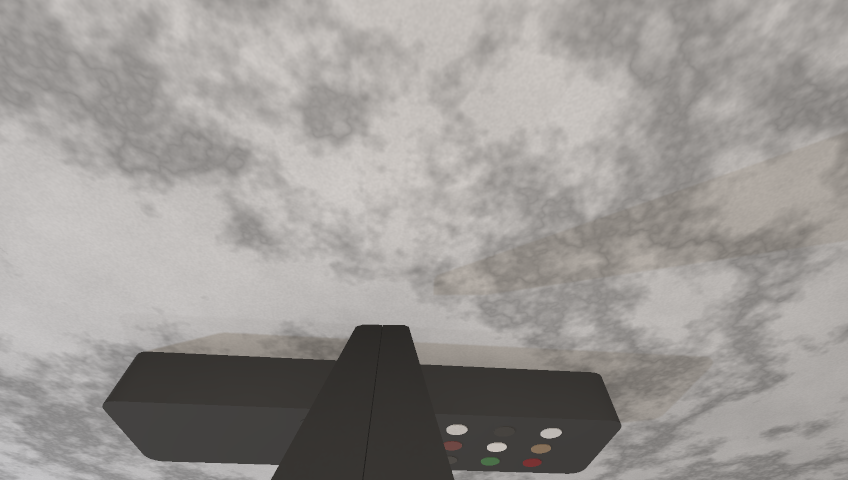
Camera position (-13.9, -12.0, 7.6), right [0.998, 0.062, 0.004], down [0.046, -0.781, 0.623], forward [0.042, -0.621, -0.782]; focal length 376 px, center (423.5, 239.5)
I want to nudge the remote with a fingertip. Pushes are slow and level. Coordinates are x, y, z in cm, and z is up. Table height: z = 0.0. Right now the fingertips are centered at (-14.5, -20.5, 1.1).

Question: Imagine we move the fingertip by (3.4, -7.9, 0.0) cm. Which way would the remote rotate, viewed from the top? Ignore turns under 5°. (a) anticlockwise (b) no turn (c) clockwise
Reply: c

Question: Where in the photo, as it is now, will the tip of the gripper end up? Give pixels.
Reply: (467, 456)
